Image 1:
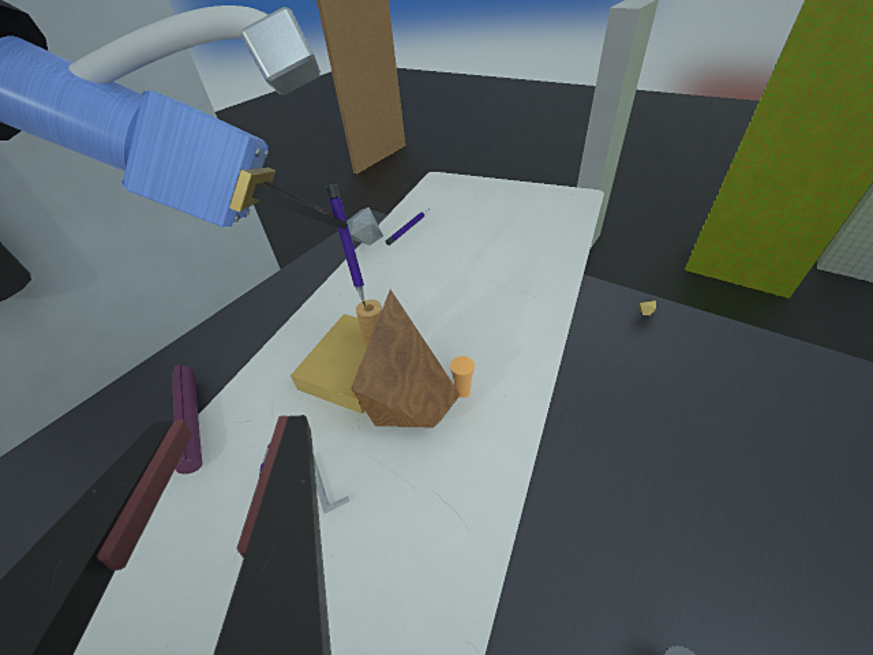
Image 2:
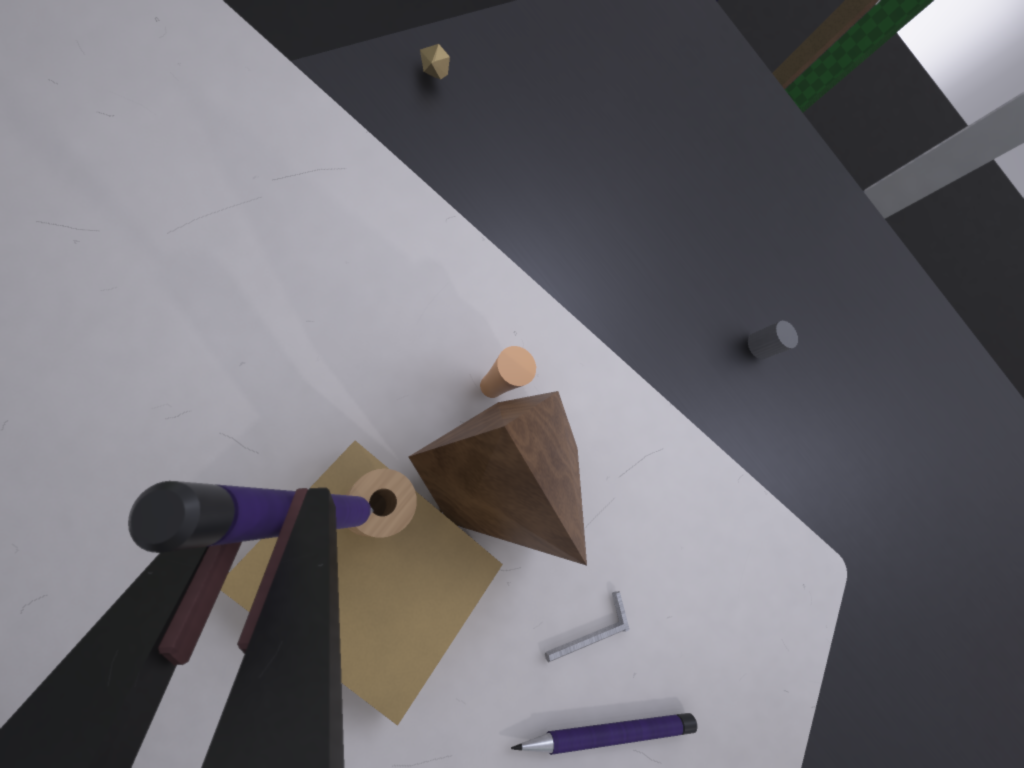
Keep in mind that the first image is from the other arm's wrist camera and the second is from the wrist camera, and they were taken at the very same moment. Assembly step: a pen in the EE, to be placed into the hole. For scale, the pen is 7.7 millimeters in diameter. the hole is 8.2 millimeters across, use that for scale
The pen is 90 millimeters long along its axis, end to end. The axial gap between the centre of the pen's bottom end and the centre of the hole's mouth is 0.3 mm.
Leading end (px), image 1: (364, 305)
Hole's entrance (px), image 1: (368, 307)
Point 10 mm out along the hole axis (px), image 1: (366, 298)
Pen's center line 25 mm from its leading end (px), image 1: (356, 275)
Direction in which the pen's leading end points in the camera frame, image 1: [0.18, 0.89, 0.42]
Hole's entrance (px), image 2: (383, 502)
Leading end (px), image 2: (372, 510)
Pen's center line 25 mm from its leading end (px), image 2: (345, 511)
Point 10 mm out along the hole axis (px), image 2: (387, 500)
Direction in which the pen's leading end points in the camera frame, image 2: [-0.03, 0.26, 0.97]
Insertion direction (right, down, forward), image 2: [-0.38, 0.28, 0.88]
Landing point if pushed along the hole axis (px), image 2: (372, 510)
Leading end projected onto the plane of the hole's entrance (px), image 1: (364, 306)
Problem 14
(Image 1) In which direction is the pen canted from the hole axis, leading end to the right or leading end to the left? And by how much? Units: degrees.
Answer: Right, 1.4°
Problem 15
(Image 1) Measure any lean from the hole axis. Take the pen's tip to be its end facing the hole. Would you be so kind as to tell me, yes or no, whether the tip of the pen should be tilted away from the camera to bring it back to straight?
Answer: Yes
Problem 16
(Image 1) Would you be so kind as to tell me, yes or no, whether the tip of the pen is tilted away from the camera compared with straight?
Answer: No
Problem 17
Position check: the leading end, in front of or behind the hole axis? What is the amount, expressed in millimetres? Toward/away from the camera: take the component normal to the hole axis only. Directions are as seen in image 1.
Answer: Behind, 3 mm
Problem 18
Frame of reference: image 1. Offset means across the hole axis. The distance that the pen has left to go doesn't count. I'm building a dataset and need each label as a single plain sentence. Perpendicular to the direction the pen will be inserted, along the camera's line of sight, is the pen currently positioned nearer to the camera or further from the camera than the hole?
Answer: It is positioned further from the camera.
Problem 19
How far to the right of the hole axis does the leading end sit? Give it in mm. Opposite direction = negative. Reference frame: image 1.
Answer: -2
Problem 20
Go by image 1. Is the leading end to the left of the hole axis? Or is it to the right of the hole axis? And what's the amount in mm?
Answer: Left, 2 mm
